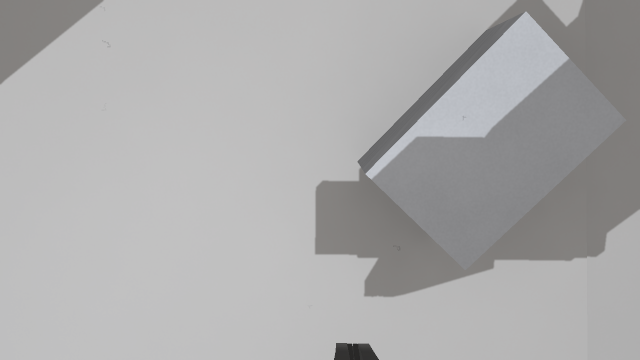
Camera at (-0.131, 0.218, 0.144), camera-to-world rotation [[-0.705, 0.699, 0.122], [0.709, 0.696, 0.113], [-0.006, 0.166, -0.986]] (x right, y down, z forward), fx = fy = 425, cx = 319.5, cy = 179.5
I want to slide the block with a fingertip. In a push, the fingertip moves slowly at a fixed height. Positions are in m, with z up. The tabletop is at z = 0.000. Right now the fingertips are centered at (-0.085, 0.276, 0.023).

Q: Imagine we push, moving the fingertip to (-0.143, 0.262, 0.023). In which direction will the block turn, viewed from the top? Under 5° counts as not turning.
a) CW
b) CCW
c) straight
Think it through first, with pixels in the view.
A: The push goes from (352, 350) to (462, 187).
In the view, it goes mostly up.
The center of mass is at (476, 143). Projected to the push's height, it's at (488, 146).
The push's line passes through the center of mass.
Pushing up, through the center of mass, slides it with almost no turn.
Answer: c

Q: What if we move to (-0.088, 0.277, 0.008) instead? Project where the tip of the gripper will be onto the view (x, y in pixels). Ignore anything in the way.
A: (357, 323)

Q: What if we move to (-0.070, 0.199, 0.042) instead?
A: (95, 233)
